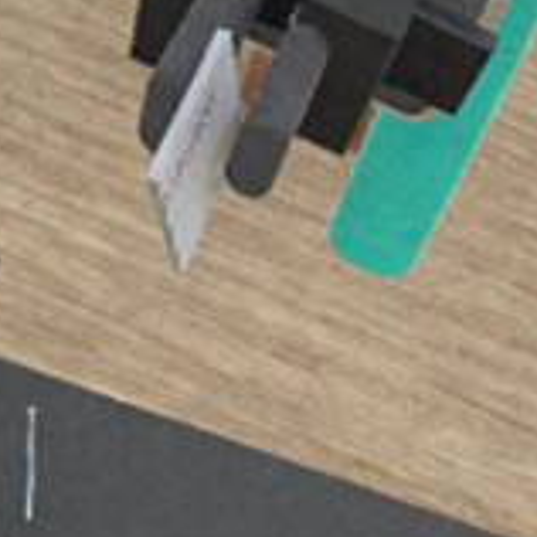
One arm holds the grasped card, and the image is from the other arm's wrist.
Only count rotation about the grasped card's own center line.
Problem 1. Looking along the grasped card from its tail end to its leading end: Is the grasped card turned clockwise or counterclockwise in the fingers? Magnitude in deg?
clockwise, 19 degrees
